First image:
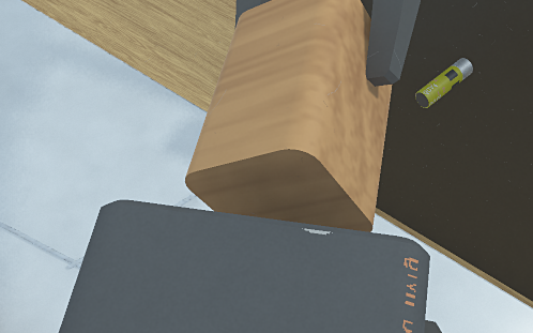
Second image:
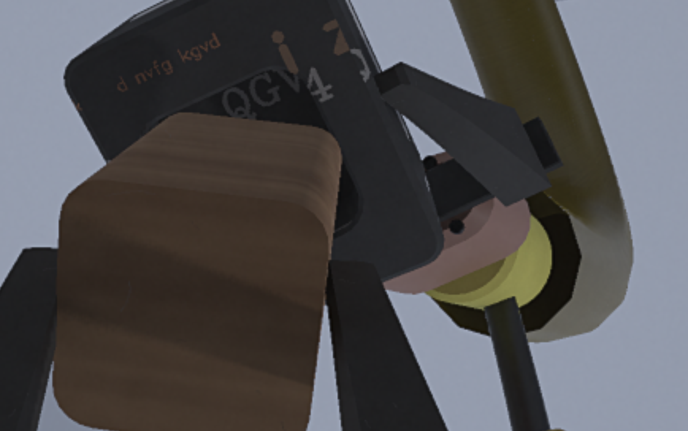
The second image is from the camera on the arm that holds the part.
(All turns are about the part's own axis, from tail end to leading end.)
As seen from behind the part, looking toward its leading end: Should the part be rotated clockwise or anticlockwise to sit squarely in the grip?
anticlockwise
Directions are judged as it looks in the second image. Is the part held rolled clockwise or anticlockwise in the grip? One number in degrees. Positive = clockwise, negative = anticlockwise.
2
